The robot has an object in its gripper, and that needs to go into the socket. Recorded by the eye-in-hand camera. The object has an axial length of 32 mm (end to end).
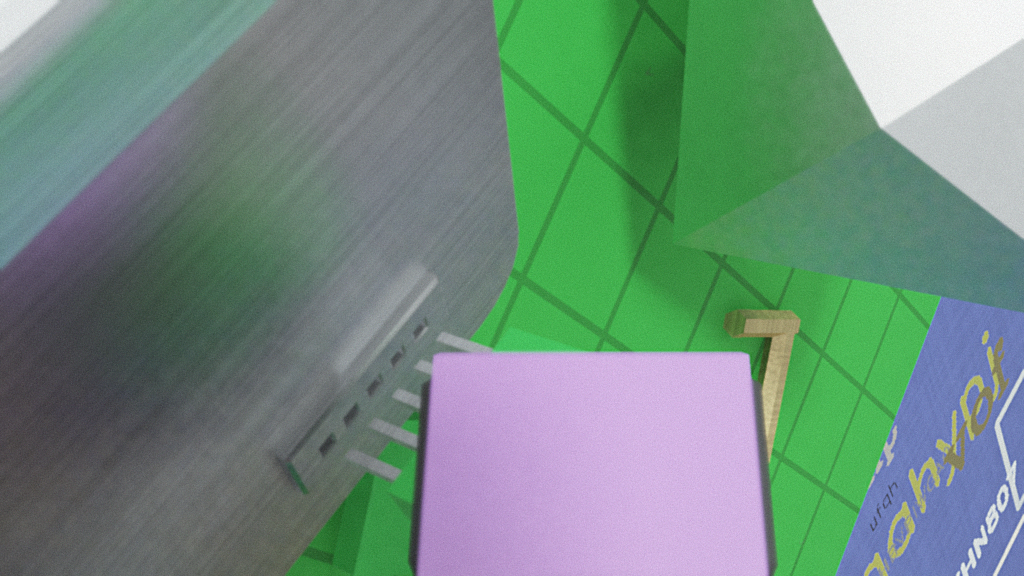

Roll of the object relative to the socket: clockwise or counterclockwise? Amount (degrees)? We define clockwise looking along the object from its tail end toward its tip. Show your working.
Across its tip, its midline runs from (346,460) to (444,335)
Matched to the socket, that would run from (347,461) to (444,334)
So it's rolled about 1° clockwise
Final answer: Clockwise, 1°

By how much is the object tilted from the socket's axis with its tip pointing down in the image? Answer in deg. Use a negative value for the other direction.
7

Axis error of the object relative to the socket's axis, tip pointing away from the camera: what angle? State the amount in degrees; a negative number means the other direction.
20

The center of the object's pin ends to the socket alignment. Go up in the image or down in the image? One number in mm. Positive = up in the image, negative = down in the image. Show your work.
Tip at (397,396), socket at (375,386)
Gap along the axis ≈ 2.3 mm
Pushed straight in, it lands at (377,383)
Its miss has a component of 3.3 px up in the image
Scale that way ≈ 10.96 px/mm
Offset = 3.3 / 10.96 = 0.3 mm
Final answer: -0.3
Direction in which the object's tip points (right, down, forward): [-0.75, -0.22, 0.62]
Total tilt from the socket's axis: 21°
